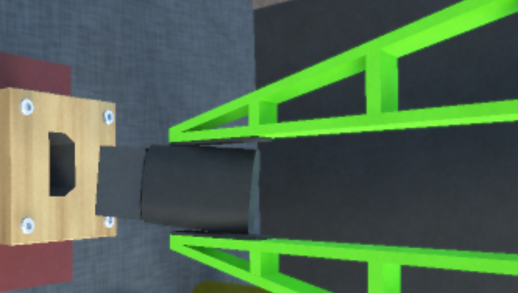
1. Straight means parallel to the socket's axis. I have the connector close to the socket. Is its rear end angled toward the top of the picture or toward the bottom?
Bottom
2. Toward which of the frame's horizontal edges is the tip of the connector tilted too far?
Toward the top edge
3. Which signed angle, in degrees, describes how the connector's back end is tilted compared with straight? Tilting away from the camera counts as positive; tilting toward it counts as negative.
+18°
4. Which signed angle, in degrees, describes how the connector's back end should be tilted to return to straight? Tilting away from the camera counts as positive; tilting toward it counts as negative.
-18°
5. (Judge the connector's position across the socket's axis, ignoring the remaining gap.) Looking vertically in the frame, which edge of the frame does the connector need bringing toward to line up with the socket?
The top edge
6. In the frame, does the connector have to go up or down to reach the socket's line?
It has to go up in the frame.
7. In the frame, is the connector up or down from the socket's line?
It's down from the line in the frame.
